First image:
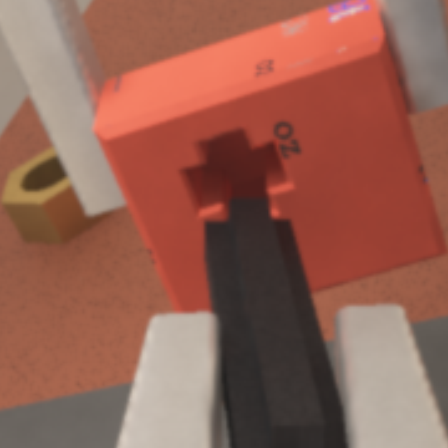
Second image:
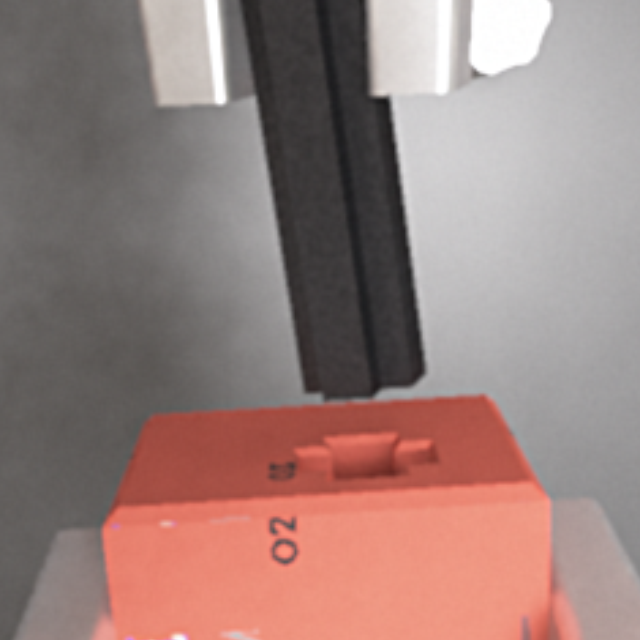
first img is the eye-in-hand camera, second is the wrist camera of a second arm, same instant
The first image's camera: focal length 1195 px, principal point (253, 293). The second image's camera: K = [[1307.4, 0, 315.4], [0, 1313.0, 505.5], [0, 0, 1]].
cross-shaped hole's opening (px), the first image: (237, 178)
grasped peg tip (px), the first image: (247, 237)
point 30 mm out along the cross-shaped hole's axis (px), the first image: (236, 318)
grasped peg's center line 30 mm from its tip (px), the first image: (277, 384)
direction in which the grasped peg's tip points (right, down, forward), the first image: [-0.10, -0.51, 0.85]
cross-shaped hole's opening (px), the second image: (364, 455)
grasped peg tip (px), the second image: (365, 383)
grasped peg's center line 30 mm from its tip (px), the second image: (313, 26)
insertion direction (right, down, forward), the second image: [0.06, 0.94, 0.33]
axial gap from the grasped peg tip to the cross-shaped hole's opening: 5.0 mm
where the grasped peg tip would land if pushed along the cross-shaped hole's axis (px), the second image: (368, 438)
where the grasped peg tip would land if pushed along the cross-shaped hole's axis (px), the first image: (246, 216)

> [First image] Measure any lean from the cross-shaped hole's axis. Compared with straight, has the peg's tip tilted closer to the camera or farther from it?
Farther from the camera.

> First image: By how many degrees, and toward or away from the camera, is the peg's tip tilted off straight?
1.5 degrees, away from the camera.

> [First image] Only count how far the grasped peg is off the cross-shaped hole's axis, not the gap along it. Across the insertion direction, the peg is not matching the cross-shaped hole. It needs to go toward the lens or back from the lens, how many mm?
Toward the lens, 5.1 mm.

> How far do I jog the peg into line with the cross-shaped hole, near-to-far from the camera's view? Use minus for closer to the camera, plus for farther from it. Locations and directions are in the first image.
-5.1 mm

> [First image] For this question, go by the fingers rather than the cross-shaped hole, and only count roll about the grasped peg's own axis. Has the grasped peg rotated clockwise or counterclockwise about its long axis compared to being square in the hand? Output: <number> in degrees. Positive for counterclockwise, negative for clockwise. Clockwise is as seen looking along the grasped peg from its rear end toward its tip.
-4.5

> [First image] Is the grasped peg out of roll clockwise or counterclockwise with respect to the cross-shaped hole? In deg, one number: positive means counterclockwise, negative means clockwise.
-20.8

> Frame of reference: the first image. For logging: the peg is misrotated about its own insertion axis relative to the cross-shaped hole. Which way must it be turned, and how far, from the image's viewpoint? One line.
counterclockwise 20.8 degrees
